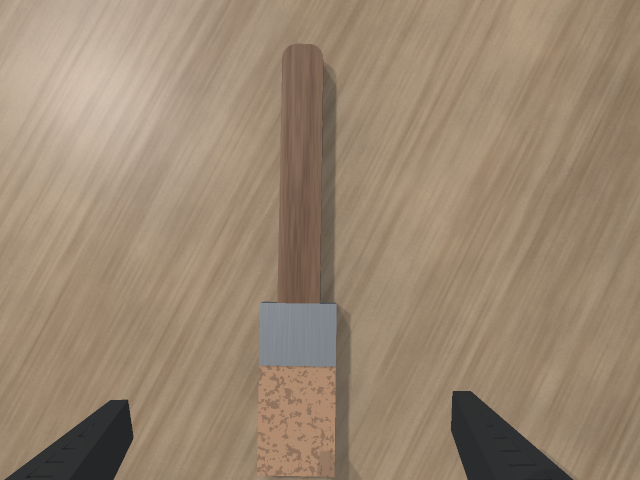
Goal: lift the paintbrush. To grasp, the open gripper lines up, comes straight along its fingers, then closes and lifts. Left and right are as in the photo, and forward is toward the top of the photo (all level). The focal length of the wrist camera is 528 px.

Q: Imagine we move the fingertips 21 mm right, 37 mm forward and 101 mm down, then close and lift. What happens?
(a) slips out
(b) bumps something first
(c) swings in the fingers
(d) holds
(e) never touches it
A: d

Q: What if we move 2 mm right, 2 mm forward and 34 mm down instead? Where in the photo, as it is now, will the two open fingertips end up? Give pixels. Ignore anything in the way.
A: [178, 383] and [431, 377]

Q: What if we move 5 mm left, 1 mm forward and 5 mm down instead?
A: [118, 410] and [425, 403]

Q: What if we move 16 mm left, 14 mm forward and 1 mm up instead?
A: [63, 361] and [383, 353]

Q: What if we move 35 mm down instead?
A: [173, 389] and [425, 382]

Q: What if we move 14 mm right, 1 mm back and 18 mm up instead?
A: [163, 448] and [538, 439]
